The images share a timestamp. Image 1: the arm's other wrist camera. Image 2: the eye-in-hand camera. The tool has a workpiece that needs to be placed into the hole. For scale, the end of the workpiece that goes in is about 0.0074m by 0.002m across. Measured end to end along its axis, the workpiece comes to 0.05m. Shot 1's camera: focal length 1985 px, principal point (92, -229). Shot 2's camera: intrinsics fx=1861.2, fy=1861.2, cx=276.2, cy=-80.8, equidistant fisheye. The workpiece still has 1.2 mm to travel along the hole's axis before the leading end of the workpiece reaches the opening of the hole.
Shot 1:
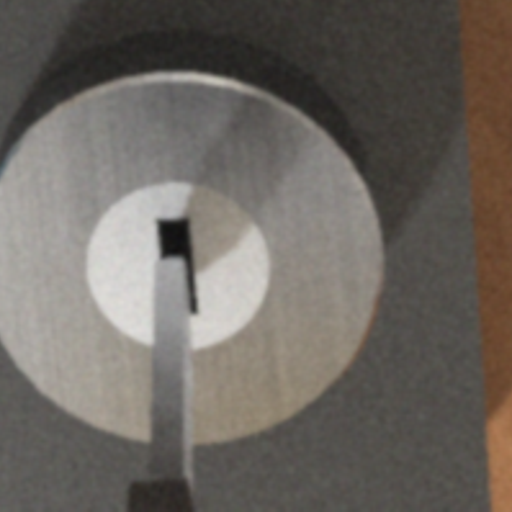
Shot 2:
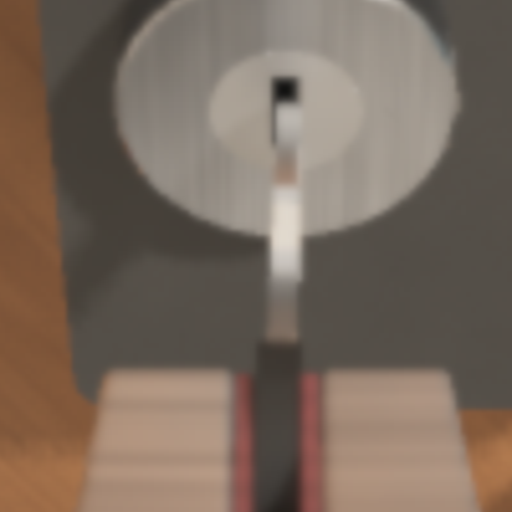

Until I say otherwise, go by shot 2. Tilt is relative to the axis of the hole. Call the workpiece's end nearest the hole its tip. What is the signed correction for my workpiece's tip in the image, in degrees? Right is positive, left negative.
-2°
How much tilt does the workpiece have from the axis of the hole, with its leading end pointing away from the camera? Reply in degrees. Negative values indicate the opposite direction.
1
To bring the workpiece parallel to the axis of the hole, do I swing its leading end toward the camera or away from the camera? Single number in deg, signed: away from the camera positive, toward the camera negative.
-1
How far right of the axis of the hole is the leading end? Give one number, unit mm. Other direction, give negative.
0
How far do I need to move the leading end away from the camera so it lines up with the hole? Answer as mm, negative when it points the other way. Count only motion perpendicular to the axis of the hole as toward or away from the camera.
1
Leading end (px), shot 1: (173, 285)
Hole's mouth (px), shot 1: (177, 266)
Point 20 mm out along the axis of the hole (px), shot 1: (169, 415)
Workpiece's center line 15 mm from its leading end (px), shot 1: (173, 397)
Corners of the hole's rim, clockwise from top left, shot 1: (155, 219), (189, 216), (199, 314), (166, 316)
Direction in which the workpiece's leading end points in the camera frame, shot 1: [0.04, -0.24, 0.97]
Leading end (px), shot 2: (290, 113)
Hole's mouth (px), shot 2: (286, 112)
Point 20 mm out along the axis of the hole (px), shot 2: (287, 268)
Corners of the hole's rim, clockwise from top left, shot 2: (272, 76), (300, 76), (300, 146), (272, 146)
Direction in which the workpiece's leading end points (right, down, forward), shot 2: [0.03, -0.53, 0.85]
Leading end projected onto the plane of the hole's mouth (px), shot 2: (290, 104)
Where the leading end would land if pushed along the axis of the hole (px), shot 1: (174, 277)
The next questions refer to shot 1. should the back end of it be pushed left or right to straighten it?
left
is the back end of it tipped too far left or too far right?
right
